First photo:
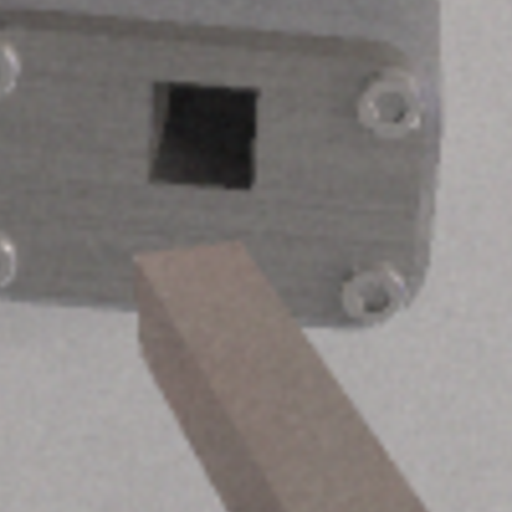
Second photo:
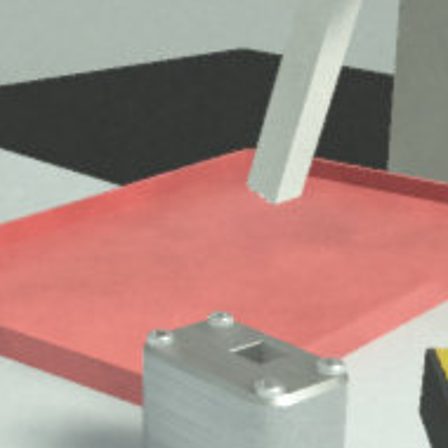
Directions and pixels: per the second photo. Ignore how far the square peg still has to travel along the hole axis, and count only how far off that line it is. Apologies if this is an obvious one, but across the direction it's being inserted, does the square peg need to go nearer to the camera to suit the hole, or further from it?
further

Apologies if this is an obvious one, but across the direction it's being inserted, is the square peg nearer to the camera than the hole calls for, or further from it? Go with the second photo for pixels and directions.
nearer

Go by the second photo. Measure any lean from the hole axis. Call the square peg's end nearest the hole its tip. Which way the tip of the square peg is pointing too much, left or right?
It points too much to the left.

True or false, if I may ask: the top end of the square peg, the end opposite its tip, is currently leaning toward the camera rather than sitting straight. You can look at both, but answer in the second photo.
True

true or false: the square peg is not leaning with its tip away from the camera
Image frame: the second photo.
false

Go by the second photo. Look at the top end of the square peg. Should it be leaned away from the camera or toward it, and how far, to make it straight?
Away from the camera, 14 degrees

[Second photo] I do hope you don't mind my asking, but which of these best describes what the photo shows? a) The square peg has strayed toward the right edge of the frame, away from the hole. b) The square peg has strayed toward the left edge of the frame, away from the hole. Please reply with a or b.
a

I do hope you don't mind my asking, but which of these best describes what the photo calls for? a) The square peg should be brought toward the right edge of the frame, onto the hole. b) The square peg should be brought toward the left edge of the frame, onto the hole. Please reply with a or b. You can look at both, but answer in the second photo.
b

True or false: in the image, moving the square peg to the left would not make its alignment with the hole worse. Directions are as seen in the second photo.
True

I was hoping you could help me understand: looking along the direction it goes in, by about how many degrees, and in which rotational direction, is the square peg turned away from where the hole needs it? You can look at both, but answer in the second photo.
5° counterclockwise
